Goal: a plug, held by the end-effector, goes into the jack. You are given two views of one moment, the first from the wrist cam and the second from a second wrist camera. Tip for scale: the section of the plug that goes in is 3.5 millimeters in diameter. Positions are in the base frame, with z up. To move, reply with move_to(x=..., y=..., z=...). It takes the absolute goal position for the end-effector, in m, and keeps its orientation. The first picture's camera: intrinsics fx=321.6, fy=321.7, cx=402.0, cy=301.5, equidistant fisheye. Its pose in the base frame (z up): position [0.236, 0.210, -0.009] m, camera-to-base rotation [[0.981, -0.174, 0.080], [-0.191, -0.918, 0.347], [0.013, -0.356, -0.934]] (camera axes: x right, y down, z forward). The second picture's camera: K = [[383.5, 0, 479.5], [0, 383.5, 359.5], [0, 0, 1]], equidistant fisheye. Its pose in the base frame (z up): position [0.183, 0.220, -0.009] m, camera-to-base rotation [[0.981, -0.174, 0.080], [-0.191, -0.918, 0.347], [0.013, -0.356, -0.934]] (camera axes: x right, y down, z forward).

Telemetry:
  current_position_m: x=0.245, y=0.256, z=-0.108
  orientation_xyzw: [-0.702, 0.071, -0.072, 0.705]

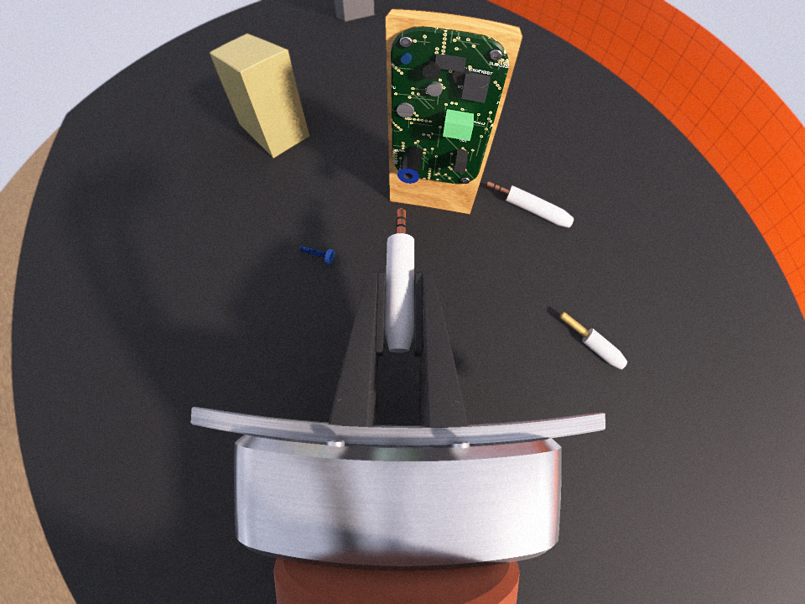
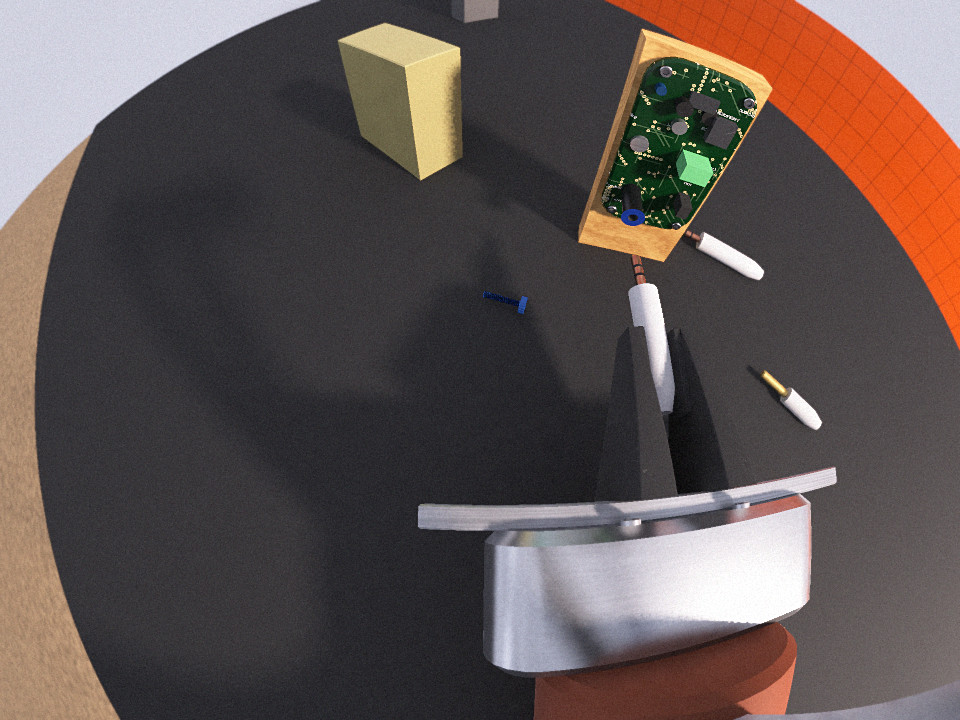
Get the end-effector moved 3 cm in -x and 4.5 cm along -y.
move_to(x=0.215, y=0.211, z=-0.108)
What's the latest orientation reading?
[-0.702, 0.071, -0.072, 0.705]
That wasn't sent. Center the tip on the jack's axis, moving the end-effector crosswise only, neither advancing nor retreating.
move_to(x=0.245, y=0.256, z=-0.107)
